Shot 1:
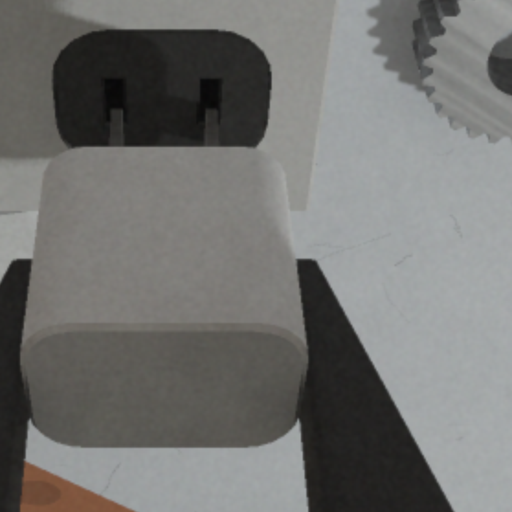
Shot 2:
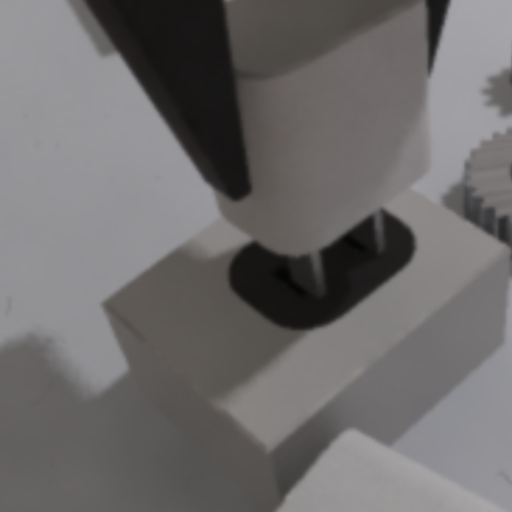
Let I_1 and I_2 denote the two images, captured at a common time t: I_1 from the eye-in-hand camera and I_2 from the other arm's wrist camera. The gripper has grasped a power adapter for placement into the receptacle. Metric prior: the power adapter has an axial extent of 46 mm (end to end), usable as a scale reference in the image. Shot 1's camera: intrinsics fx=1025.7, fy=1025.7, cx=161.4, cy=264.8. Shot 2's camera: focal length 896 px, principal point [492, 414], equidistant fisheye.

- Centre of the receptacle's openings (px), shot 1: [161, 102]
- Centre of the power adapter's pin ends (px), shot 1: [164, 125]
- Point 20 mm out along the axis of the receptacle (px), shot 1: [161, 206]
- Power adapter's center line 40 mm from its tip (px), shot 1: [164, 350]
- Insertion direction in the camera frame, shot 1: [0.00, -0.74, 0.68]
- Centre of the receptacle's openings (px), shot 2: [321, 256]
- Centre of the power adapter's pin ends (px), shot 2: [339, 266]
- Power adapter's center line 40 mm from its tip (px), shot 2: [306, 46]
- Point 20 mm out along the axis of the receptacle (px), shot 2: [308, 160]
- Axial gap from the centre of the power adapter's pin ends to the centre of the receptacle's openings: 0.0003 m
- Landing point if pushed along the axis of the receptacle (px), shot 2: [339, 267]
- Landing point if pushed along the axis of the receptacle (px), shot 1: [164, 124]

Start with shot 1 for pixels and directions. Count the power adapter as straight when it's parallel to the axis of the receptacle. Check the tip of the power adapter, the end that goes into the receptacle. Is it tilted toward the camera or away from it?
Away from it

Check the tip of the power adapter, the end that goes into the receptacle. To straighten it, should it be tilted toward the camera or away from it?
Toward the camera

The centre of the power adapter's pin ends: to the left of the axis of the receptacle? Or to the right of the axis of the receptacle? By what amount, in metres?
Right, 0.0003 m

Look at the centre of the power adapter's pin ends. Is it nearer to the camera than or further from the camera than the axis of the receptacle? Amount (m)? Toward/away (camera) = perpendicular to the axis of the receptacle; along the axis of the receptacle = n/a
Further, 0.0038 m

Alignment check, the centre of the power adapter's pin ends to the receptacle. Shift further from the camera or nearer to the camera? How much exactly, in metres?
Nearer, 0.0038 m

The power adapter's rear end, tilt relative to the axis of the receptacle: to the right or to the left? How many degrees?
0.0°

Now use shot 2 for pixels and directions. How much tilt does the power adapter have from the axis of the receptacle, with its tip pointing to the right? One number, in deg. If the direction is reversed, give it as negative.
1.3
